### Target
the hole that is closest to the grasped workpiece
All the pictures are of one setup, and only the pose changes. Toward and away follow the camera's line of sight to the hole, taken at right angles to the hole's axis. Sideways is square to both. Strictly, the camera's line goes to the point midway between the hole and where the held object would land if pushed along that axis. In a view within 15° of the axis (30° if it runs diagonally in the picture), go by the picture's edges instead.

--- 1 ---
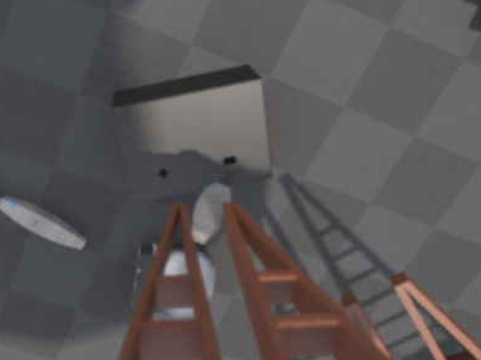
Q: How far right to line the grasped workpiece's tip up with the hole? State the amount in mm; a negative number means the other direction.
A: +2
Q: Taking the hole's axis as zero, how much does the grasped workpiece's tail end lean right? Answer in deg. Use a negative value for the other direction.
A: -13
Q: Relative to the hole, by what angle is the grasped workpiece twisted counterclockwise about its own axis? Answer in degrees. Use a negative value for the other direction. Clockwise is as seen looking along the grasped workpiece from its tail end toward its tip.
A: -27
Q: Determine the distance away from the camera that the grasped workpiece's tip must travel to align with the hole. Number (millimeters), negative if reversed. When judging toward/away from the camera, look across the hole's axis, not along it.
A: -1
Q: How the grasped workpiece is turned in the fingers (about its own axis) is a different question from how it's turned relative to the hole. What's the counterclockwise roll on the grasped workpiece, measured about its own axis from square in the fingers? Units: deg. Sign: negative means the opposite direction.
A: -19
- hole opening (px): [229, 160]
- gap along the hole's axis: 6 mm

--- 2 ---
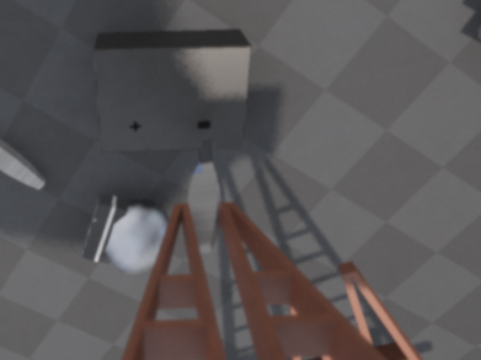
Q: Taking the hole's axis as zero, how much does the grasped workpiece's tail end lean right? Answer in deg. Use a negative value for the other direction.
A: -8
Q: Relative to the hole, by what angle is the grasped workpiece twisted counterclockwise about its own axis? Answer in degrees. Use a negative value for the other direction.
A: +13
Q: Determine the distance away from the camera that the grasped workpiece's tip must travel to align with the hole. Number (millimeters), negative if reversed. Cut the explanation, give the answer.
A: -3
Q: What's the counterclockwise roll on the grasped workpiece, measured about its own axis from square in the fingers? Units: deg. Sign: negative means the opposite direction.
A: +14
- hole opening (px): [204, 124]
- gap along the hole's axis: 7 mm

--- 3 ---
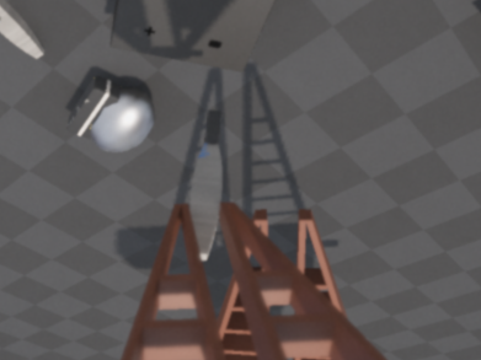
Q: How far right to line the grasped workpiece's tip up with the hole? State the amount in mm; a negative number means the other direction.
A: +2
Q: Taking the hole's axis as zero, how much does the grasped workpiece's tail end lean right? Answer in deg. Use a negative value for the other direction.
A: -7
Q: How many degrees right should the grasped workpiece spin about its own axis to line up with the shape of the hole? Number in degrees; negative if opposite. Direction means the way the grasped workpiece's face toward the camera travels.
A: +13
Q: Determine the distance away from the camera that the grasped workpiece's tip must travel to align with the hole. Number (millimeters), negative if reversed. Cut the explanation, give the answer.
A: -3
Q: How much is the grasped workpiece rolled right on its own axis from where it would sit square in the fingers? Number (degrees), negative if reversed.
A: -1
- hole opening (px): [215, 44]
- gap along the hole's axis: 29 mm

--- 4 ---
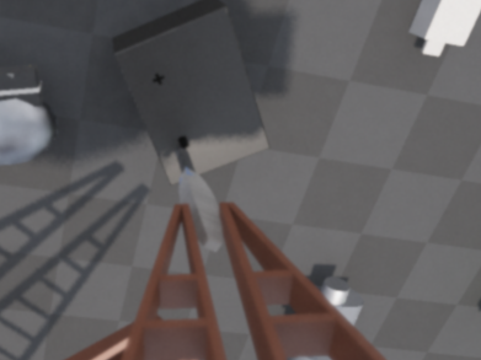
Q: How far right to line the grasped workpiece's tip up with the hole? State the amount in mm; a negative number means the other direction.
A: +1
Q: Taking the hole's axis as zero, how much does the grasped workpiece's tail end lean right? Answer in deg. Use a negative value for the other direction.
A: 0
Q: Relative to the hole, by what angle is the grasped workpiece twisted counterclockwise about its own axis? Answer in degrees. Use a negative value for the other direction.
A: +40
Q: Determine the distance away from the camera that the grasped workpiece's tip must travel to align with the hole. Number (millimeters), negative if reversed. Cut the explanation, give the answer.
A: -3
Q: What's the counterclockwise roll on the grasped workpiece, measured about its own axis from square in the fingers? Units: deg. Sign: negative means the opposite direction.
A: -29
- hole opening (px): [183, 142]
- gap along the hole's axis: 0 mm

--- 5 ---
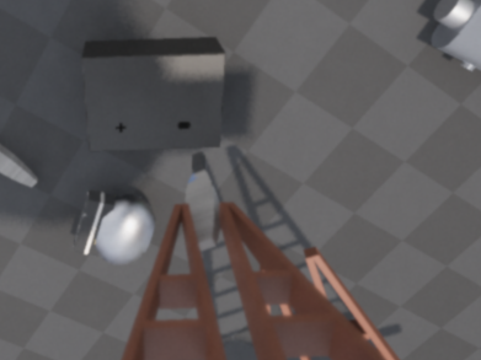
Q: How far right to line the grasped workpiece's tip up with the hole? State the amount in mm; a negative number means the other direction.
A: -2
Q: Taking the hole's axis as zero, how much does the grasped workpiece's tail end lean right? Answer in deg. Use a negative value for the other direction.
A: -4
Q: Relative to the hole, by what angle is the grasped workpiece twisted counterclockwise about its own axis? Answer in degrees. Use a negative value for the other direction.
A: +24
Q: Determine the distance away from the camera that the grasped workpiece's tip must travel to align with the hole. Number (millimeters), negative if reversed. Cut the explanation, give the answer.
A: -2
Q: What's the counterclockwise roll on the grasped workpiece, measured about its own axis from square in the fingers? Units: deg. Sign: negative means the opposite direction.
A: +23
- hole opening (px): [184, 125]
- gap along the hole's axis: 20 mm

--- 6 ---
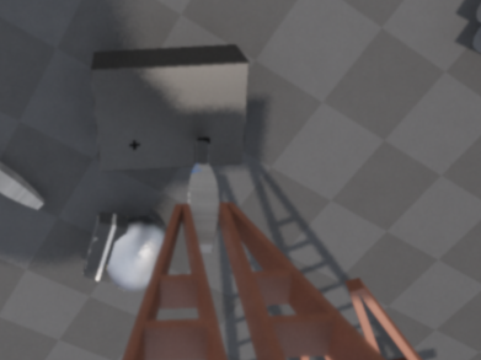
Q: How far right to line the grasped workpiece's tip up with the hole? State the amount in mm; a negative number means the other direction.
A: +1
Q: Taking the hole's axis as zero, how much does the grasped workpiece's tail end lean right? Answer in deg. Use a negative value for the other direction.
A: -8
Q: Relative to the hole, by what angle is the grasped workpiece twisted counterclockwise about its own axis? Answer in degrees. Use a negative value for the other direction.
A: -1
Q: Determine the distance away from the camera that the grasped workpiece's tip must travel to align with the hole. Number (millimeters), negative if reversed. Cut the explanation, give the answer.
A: +1
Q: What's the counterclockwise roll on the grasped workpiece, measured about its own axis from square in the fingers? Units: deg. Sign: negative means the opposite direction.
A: 0
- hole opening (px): [203, 141]
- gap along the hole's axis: 3 mm

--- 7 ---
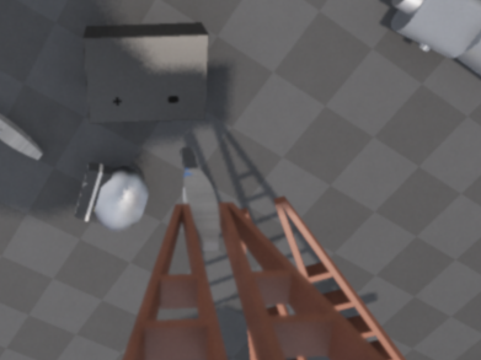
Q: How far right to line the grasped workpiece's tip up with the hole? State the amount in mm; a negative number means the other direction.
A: 0
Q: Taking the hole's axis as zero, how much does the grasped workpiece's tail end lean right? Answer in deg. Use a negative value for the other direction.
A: 0
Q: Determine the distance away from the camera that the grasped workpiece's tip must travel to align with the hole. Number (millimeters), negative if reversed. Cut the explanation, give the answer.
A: 0
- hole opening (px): [173, 99]
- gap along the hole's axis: 45 mm

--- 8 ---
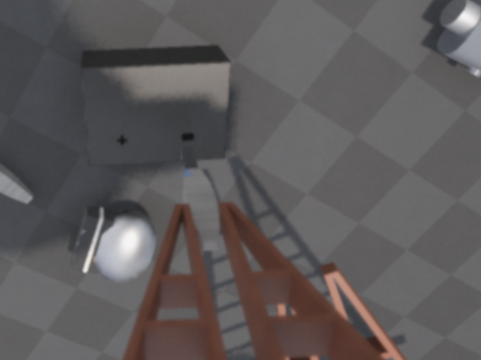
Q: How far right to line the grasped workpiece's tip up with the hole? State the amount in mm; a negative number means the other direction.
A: +2
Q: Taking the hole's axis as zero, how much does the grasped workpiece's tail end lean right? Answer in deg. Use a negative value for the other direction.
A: -2
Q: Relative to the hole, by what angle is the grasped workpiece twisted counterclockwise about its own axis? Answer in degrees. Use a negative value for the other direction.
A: +2
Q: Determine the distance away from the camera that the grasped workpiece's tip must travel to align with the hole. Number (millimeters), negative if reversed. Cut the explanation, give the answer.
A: +1
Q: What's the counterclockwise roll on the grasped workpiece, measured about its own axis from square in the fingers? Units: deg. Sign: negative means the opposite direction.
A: +2
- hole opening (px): [187, 136]
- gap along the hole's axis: 11 mm
